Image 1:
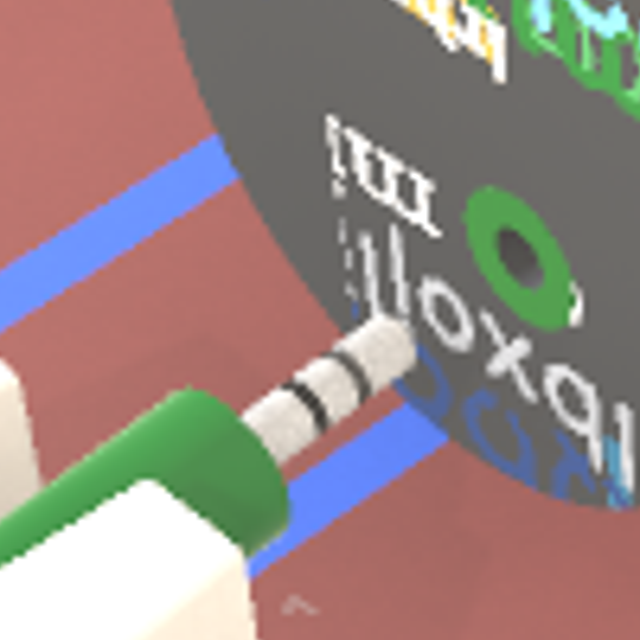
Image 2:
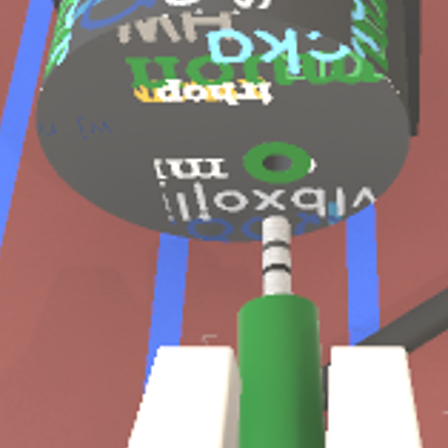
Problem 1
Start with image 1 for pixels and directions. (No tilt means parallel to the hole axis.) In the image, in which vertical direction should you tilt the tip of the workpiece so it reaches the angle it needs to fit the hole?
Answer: Down
